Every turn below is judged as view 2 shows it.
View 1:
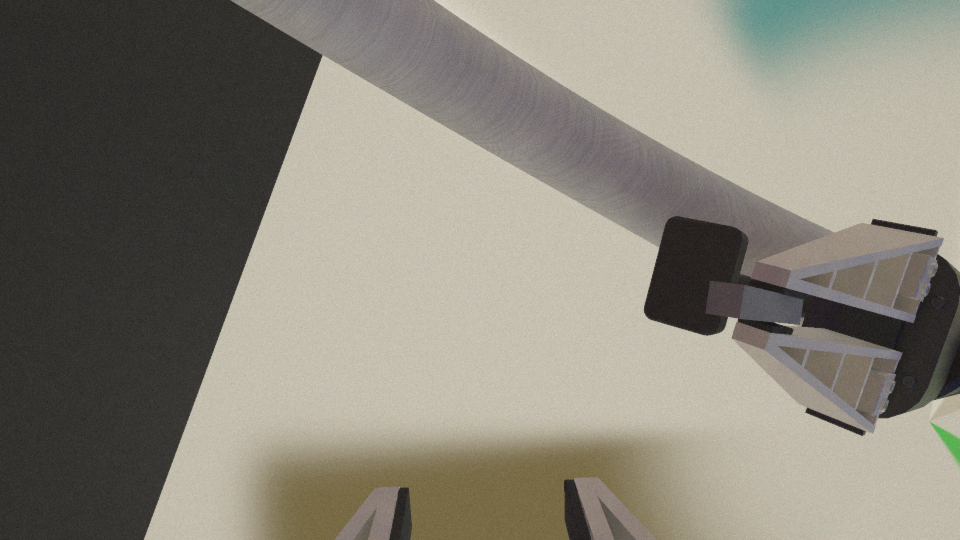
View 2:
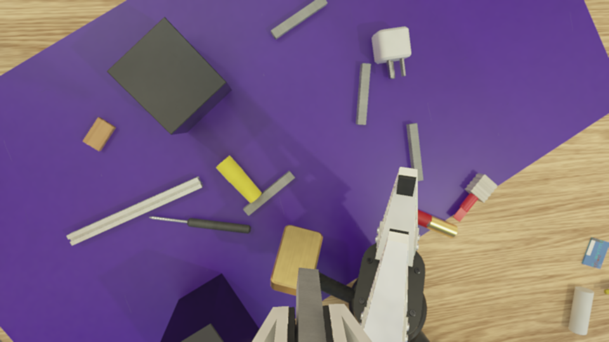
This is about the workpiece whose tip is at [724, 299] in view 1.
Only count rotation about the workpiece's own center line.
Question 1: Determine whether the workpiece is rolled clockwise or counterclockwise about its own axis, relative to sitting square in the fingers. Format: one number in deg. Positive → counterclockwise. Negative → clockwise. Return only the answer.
-9

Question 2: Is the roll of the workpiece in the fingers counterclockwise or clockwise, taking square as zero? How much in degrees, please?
9° clockwise
